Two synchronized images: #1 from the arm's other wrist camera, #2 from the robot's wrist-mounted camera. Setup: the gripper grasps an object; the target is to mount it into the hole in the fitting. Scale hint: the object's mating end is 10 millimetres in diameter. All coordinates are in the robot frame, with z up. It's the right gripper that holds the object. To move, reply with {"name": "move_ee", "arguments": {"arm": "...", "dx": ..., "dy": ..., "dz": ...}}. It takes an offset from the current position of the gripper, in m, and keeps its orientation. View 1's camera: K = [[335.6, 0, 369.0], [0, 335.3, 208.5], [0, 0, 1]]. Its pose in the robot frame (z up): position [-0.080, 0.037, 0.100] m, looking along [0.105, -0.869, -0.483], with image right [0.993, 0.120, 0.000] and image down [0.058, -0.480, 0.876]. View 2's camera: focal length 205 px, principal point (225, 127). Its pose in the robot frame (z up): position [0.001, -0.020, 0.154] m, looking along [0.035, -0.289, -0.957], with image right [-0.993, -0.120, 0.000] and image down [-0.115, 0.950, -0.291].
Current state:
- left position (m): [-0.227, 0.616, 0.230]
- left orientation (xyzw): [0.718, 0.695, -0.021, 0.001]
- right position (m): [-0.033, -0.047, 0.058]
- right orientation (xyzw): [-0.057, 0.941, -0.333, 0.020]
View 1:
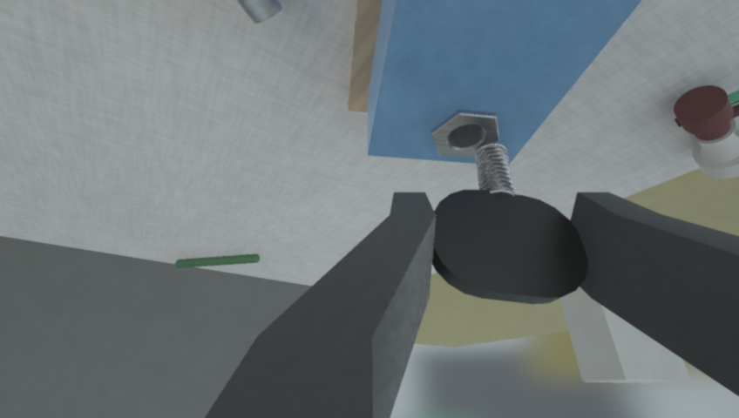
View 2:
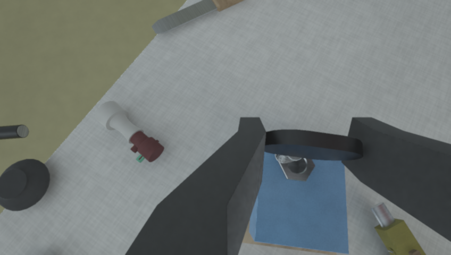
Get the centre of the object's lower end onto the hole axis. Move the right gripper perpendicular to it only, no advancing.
{"name": "move_ee", "arguments": {"arm": "right", "dx": -0.009, "dy": 0.004, "dz": 0.000}}
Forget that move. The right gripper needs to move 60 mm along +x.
{"name": "move_ee", "arguments": {"arm": "right", "dx": 0.060, "dy": 0.000, "dz": 0.000}}
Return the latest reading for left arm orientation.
[0.718, 0.695, -0.021, 0.001]
